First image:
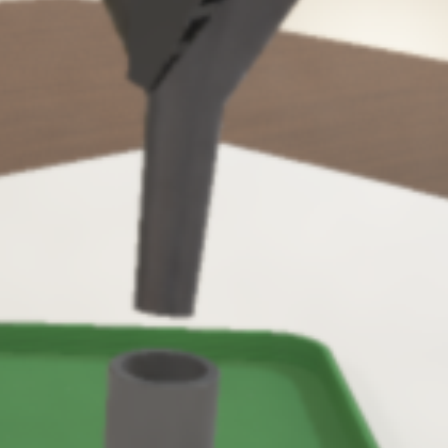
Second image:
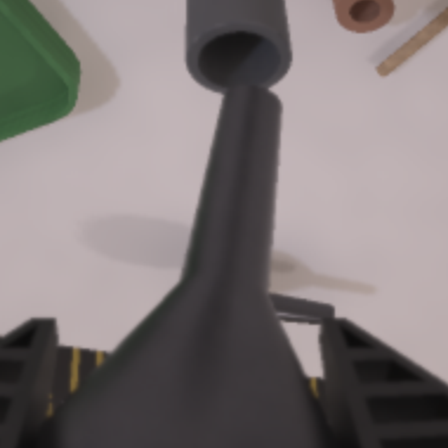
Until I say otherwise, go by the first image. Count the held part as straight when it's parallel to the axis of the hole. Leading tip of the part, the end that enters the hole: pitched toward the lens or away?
Toward the lens
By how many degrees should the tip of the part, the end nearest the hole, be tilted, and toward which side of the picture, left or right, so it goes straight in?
3° to the right
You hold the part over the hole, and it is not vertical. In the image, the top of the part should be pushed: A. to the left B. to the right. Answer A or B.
A
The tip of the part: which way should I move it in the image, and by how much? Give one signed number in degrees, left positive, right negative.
-3°
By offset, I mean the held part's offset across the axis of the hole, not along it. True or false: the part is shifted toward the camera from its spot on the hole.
True
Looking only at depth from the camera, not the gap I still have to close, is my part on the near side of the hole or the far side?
It's on the near side.
